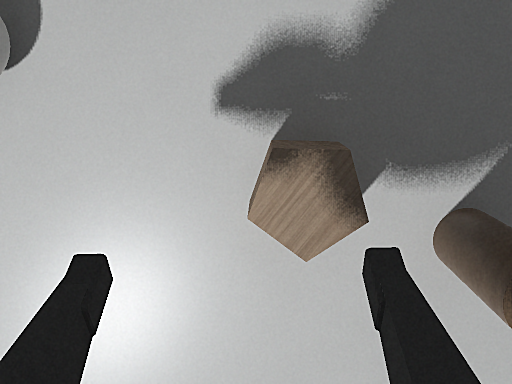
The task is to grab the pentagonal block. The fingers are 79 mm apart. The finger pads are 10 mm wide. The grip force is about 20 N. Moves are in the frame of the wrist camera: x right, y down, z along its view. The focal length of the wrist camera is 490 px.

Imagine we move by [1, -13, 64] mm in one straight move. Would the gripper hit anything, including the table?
Yes.
